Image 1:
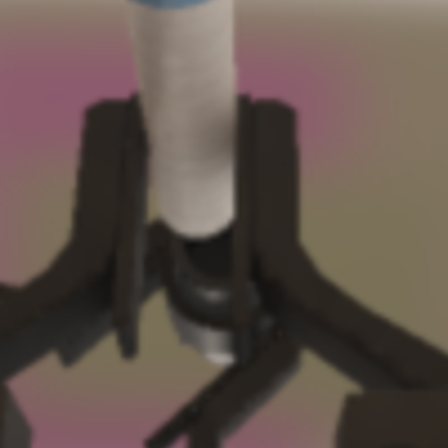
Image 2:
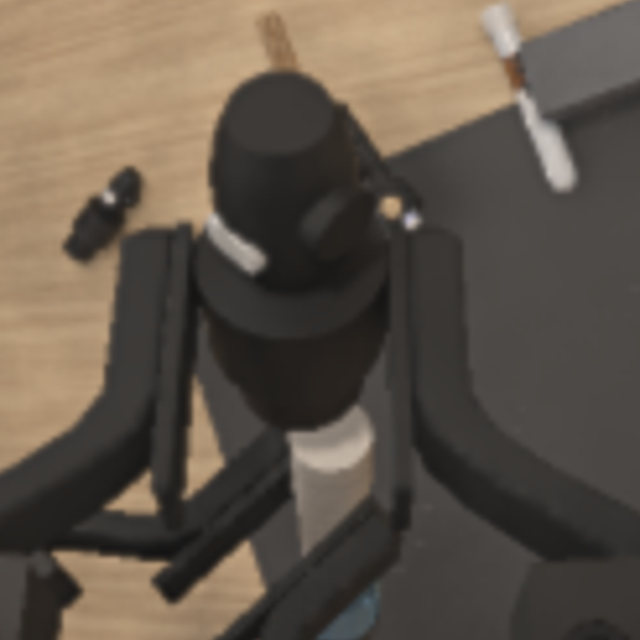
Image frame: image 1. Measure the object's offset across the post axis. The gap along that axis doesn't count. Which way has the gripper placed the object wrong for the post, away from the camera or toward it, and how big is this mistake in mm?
Toward the camera, 2 mm.

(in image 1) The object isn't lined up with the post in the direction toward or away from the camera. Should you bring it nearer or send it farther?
Farther

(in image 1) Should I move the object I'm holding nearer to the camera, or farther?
I should move it farther.

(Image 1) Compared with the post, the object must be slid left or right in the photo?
Left

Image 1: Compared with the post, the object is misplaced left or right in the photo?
Right
